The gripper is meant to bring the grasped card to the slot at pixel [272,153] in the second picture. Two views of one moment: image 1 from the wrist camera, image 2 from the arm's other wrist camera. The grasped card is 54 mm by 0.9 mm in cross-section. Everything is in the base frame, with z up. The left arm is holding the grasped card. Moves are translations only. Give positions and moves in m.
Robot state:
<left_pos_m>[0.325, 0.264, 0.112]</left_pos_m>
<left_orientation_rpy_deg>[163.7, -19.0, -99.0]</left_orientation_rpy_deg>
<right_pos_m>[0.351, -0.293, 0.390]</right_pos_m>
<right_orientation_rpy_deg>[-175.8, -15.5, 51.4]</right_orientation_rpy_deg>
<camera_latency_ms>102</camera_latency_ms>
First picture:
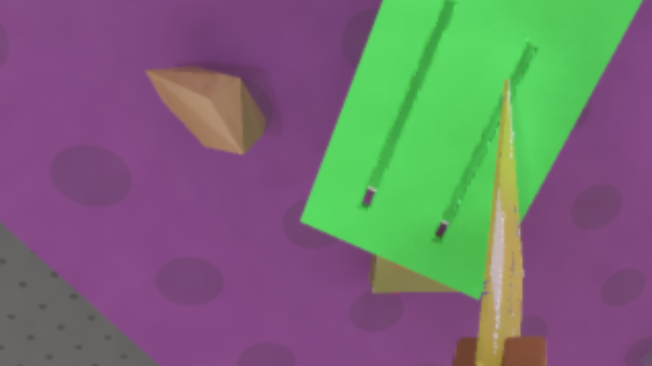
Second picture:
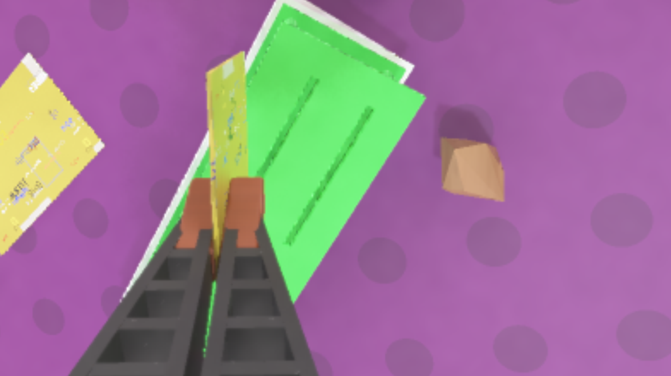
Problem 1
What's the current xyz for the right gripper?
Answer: [0.351, -0.293, 0.390]
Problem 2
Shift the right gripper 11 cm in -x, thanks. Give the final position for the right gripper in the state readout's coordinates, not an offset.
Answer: [0.241, -0.293, 0.390]
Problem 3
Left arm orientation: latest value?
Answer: [163.7, -19.0, -99.0]
